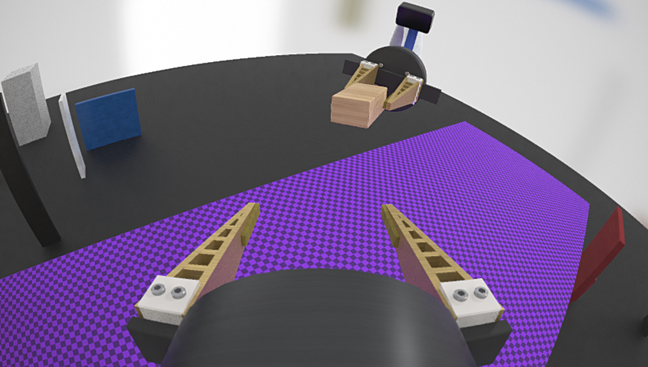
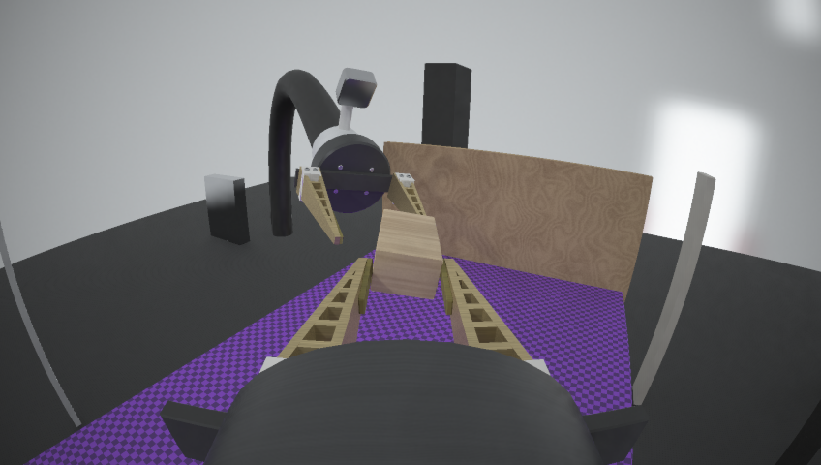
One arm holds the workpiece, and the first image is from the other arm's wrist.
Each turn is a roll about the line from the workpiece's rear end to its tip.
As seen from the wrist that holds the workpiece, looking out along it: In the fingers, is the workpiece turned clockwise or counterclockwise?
Clockwise
